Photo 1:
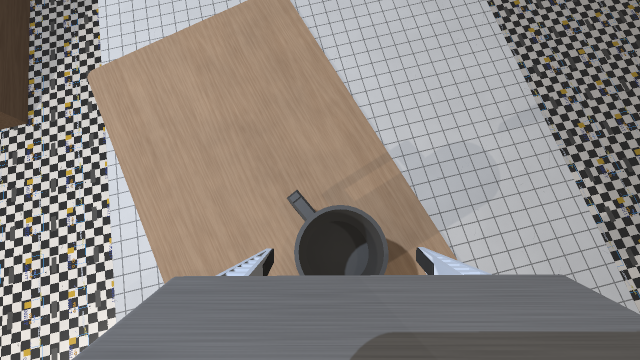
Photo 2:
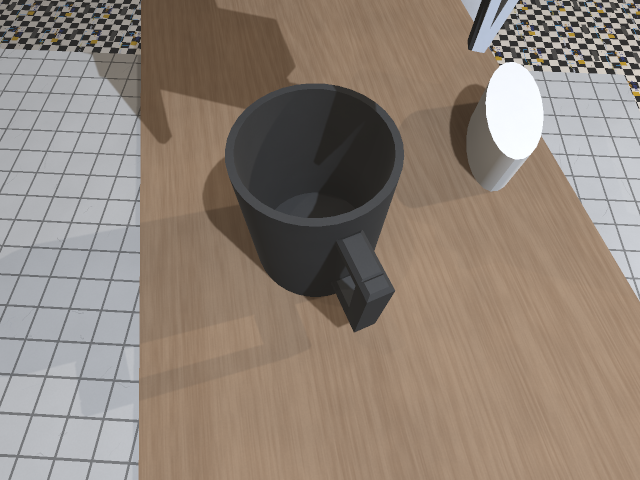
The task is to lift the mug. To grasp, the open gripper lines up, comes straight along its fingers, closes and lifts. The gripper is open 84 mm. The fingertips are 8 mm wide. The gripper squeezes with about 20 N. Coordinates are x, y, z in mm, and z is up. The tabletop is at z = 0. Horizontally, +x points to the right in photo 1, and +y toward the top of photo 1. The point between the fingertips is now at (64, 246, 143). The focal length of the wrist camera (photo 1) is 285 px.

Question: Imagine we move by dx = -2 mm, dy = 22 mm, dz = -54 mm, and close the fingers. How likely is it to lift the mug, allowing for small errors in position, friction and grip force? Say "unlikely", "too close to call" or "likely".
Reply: too close to call
